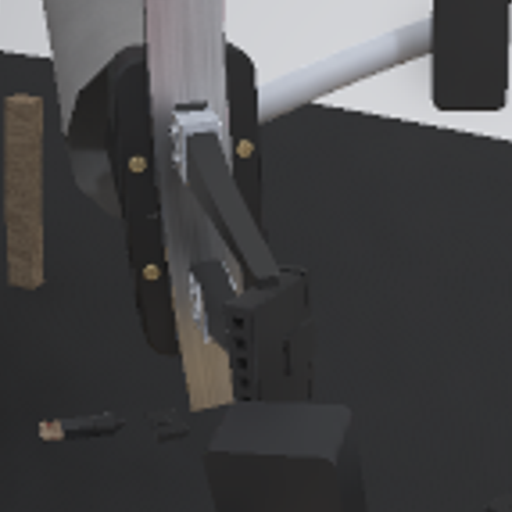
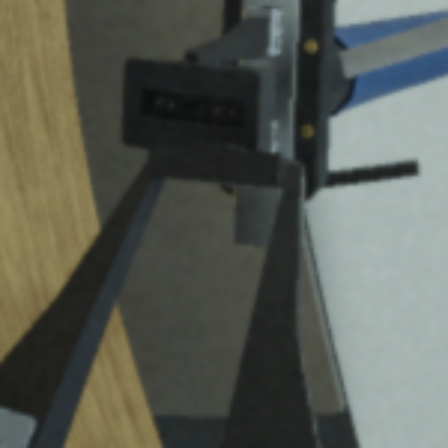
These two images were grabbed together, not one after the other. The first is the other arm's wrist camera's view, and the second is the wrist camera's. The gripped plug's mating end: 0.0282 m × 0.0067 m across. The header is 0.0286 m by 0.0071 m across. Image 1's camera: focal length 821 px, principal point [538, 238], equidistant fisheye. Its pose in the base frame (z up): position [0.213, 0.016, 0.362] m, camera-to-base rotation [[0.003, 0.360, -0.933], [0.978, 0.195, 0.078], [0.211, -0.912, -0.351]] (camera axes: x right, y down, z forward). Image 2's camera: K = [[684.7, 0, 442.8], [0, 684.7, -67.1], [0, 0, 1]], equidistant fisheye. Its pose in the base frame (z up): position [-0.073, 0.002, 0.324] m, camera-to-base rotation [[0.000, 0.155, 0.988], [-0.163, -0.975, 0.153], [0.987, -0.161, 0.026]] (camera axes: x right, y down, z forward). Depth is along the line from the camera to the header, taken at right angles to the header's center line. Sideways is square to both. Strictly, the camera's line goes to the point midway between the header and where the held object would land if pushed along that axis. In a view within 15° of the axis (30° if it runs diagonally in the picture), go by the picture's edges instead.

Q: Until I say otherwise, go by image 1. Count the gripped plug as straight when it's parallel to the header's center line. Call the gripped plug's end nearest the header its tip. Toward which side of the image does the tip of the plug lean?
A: Left

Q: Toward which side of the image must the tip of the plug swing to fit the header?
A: Right
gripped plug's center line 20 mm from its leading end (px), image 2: [213, 165]
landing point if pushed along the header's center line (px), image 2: [255, 166]
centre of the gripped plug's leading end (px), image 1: [243, 373]

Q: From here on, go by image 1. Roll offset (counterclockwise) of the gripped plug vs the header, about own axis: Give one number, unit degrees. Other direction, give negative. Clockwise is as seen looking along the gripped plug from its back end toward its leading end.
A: 3

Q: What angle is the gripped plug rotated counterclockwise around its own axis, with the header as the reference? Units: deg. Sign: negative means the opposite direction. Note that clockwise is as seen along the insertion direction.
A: 3
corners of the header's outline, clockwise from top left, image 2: [141, 88], [245, 99], [244, 127], [140, 115]
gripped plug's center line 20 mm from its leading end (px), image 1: [294, 334]
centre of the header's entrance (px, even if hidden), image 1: [307, 480]
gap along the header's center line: 10.0 mm
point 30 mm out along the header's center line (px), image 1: [339, 396]
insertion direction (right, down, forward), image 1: [0.00, 0.37, -0.93]
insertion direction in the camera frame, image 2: [-0.01, 0.16, 0.99]
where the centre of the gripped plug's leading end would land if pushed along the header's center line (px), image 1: [226, 401]

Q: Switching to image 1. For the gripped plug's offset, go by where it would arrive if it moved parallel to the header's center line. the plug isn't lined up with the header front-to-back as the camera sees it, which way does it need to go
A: back, away from the camera

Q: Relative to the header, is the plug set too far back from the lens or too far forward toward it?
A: Too far forward toward the lens, 8.8 mm.
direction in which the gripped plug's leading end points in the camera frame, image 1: [-0.25, 0.28, -0.93]
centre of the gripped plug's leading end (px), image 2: [244, 173]
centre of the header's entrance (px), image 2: [191, 107]
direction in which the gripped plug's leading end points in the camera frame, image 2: [0.06, 0.40, 0.91]
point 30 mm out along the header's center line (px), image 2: [144, 119]

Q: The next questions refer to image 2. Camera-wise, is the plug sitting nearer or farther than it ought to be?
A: nearer

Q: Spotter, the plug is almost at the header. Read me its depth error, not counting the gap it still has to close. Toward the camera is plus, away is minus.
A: +9.3 mm
